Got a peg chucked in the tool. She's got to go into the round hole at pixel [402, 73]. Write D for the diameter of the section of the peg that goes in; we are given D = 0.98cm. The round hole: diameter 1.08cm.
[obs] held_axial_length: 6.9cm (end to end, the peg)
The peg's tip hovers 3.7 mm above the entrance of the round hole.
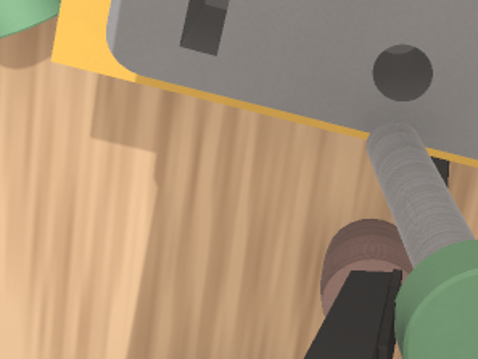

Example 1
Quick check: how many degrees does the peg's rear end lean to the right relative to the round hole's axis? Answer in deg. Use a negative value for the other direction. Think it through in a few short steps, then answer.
Tip at (393, 145)
50 mm back along its center line: (452, 271)
If it were straight, that would be at (403, 275)
The difference has a component of 49.3 px to the right
At about 7.3 px/mm, that's 49.3 / 7.3 = 6.8 mm
Its rear end leans asin(6.8 / 50) = 8° that way, so its tip points to the left
So: 8

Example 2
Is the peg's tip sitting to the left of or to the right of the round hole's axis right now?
left

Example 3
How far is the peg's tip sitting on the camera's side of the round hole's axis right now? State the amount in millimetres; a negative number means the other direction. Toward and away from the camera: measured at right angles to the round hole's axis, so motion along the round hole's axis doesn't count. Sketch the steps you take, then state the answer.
Tip at (393, 145), round hole at (402, 73)
Gap along the axis ≈ 3.7 mm
Pushed straight in, it lands at (392, 138)
Its miss has a component of 63.9 px further from the camera
Scale that way ≈ 5.2 px/mm
Offset = 63.9 / 5.2 = 12.3 mm
So: -12.3

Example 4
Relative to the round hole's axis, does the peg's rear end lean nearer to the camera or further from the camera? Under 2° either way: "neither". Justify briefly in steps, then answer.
Tip at (393, 145)
50 mm back along its center line: (452, 271)
If it were straight, that would be at (403, 275)
The difference has a component of 2.9 px further from the camera
At about 6.39 px/mm, that's 2.9 / 6.39 = 0.5 mm
Its rear end leans asin(0.5 / 50) = 1° that way, so its tip points nearer to the camera
So: neither
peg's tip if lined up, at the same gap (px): (403, 79)
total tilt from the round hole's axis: 8°
